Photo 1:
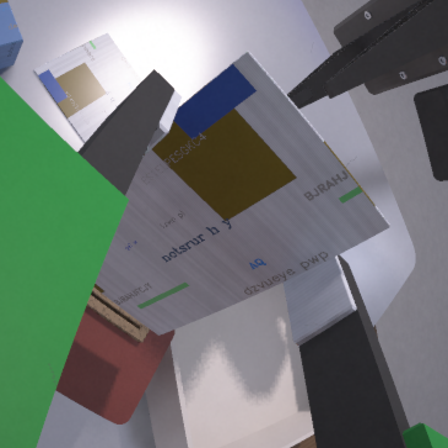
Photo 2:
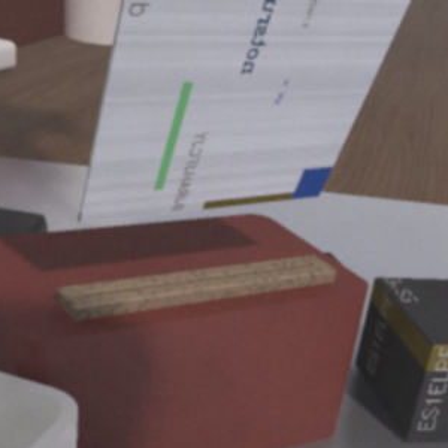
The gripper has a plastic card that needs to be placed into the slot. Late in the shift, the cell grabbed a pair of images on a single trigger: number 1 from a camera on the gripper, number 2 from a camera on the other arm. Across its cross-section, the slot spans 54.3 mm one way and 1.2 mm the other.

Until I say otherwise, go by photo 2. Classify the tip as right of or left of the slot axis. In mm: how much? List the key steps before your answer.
Tip at (207, 208), slot at (207, 277)
Gap along the axis ≈ 14.9 mm
Pushed straight in, it lands at (199, 276)
Its miss has a component of 8.1 px left
Scale that way ≈ 4.86 px/mm
Offset = 8.1 / 4.86 = 1.7 mm
Answer: Left, 1.7 mm
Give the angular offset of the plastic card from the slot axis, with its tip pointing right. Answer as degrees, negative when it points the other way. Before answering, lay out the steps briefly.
Tip at (207, 208)
30 mm back along its center line: (253, 76)
If it were straight, that would be at (226, 49)
The difference has a component of 29.1 px right
At about 5.7 px/mm, that's 29.1 / 5.7 = 5.1 mm
Its back end leans asin(5.1 / 30) = 10° that way, so its tip points left
Answer: -10
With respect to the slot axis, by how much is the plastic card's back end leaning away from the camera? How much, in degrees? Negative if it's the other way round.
-19
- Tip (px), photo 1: (98, 289)
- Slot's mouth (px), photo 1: (82, 286)
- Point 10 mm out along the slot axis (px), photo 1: (91, 285)
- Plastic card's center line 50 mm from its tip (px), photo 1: (208, 224)
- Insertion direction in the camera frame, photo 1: [-0.62, 0.32, 0.72]
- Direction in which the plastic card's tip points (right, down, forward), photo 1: [-0.74, 0.52, 0.43]
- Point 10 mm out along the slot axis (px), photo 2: (213, 232)
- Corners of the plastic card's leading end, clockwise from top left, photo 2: (84, 219), (311, 194), (313, 197), (86, 223)
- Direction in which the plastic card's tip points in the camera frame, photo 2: [-0.29, 0.62, 0.73]
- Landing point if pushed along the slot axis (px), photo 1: (84, 290)
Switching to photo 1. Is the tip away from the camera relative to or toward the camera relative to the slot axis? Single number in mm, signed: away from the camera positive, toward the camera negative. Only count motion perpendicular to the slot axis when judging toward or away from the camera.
+0.3
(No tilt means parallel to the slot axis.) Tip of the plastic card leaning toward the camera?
Yes
